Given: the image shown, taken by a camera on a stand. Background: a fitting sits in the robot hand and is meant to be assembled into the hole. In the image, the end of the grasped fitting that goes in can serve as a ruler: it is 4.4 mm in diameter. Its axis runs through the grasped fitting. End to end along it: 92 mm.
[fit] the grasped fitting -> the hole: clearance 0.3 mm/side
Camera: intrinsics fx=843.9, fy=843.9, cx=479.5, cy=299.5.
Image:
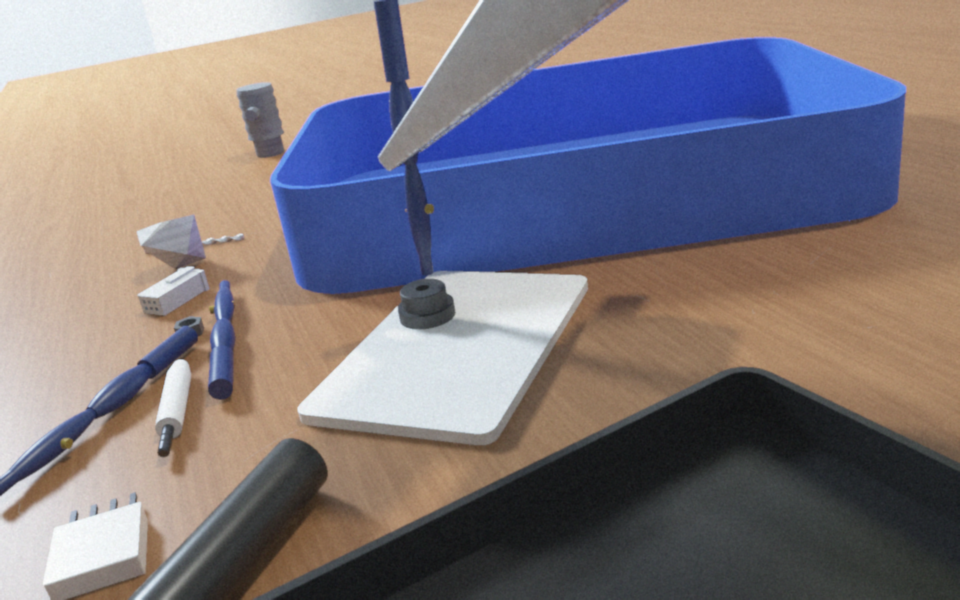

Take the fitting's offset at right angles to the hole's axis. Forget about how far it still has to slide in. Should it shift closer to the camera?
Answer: Yes
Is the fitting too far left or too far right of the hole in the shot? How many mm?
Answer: Right, 2.7 mm
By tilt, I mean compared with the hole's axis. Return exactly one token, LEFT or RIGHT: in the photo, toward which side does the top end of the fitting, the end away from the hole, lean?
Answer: RIGHT
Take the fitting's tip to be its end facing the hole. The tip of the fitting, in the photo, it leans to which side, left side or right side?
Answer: left
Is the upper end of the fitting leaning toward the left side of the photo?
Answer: No
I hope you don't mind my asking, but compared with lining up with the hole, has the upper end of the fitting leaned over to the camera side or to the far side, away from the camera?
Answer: Far side
